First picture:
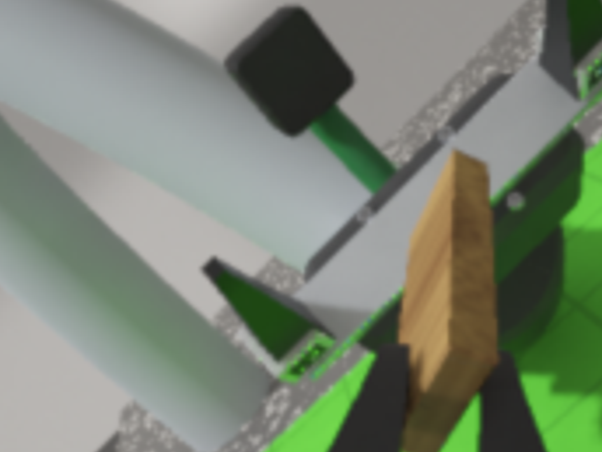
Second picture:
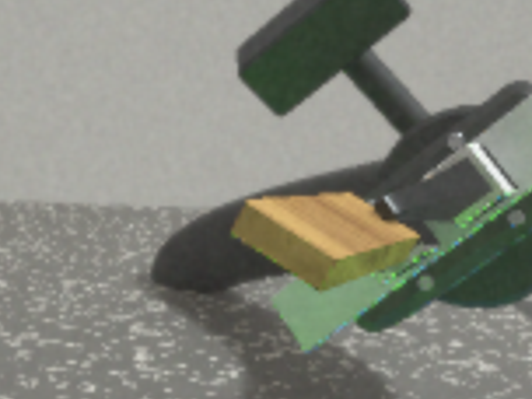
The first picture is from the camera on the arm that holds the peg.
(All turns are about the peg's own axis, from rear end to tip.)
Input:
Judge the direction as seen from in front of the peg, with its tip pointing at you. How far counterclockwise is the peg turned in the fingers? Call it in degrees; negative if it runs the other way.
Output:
+22
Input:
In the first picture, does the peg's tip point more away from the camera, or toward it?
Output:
away
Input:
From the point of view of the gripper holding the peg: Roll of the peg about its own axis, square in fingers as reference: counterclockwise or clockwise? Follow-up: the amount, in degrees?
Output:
clockwise, 22°
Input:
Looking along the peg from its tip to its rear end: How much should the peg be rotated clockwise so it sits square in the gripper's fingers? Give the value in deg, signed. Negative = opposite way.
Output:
+22
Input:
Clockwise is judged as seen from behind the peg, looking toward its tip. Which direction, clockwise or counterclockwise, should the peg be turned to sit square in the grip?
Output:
counterclockwise
